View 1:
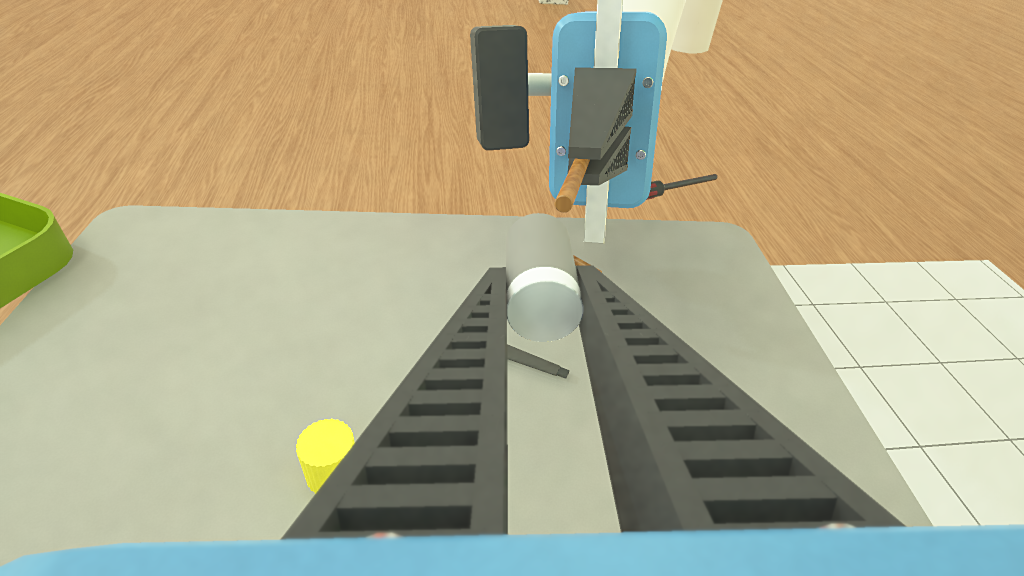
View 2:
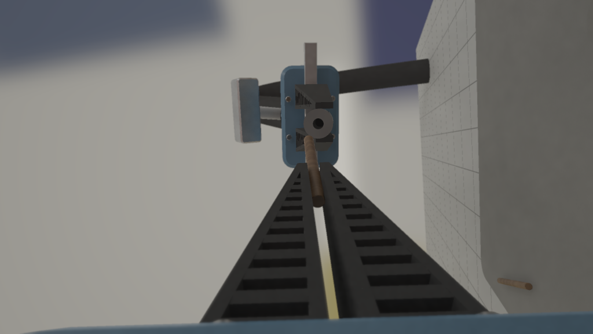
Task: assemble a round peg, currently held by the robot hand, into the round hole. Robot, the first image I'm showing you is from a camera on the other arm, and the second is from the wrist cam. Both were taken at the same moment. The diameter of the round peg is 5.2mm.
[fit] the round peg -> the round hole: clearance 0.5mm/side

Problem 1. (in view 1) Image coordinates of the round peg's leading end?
[563, 204]
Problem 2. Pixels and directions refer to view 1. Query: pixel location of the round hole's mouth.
[537, 242]
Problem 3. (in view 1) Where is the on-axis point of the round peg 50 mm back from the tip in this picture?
[581, 160]
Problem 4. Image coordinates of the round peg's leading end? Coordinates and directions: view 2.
[308, 139]
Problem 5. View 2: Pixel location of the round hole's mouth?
[318, 123]
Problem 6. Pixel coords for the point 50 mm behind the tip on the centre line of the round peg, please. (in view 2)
[314, 179]
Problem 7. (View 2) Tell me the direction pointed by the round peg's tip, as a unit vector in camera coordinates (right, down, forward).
[-0.01, -0.39, 0.92]
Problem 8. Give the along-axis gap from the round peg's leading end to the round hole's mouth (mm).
13 mm
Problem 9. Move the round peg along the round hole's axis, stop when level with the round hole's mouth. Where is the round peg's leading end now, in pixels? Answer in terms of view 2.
[310, 137]
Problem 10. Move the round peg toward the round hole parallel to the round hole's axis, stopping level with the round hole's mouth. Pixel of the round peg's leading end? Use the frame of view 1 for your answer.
[568, 226]
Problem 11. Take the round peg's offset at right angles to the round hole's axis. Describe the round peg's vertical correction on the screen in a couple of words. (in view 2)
Move it up
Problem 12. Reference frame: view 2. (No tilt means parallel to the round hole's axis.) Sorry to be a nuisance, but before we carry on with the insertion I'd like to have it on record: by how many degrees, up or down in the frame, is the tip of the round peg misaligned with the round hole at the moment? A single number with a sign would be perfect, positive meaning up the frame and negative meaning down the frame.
+12.7°
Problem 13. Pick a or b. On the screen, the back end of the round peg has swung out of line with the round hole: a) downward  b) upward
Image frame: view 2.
a
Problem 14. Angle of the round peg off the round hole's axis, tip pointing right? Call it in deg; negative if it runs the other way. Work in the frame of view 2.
-7.1
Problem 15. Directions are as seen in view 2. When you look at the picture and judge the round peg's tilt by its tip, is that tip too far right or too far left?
The tip is too far left.
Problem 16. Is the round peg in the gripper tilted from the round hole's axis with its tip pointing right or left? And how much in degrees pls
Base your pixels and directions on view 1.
Left, 11.6°
